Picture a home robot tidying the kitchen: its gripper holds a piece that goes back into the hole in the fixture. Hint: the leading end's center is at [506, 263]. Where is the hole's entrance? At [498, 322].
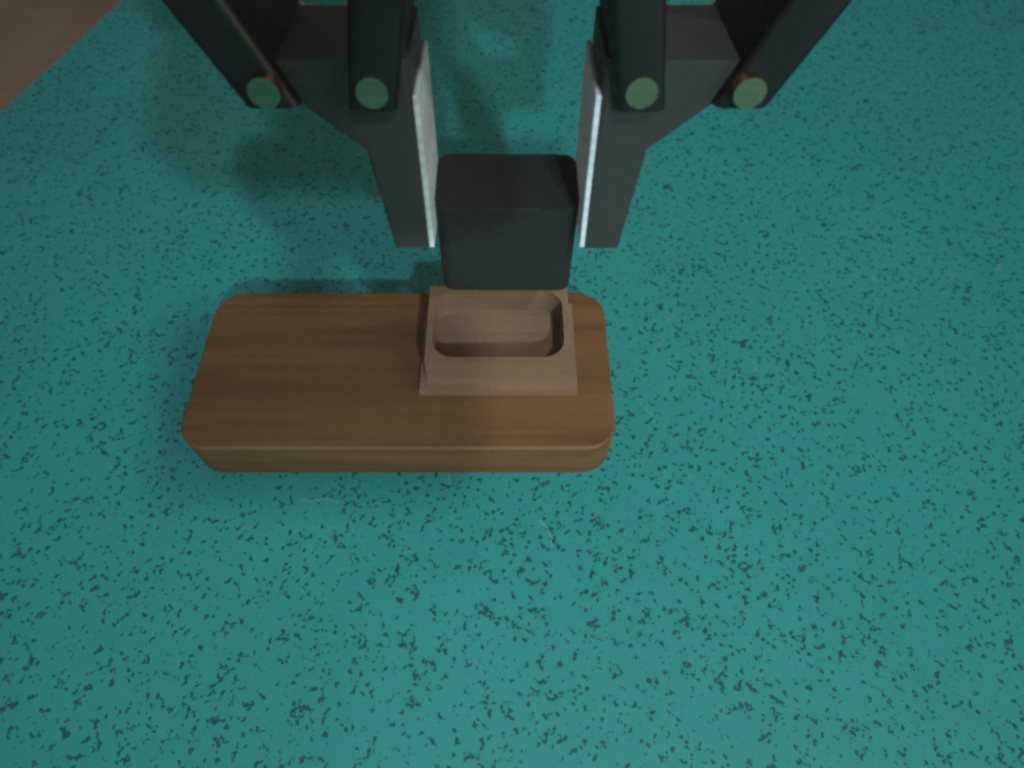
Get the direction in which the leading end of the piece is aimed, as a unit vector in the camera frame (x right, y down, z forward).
[-0.01, 0.54, 0.84]
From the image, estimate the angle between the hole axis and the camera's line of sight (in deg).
38
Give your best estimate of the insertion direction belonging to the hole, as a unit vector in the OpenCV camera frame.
[0.00, 0.54, 0.84]
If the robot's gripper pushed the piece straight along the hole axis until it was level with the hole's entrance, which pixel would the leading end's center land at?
[506, 322]
